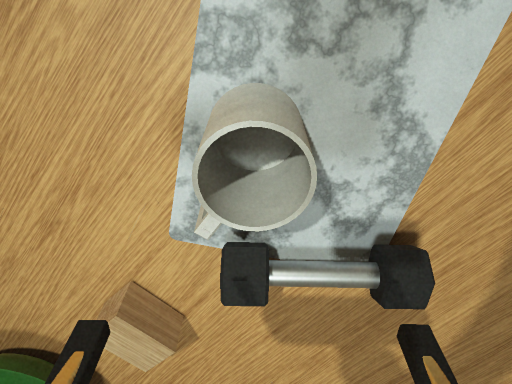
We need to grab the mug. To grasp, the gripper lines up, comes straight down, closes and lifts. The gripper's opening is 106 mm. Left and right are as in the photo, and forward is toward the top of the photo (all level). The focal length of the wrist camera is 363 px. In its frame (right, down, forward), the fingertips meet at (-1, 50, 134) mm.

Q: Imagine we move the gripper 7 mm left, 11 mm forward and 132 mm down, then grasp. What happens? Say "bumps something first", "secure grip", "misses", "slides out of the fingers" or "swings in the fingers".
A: secure grip
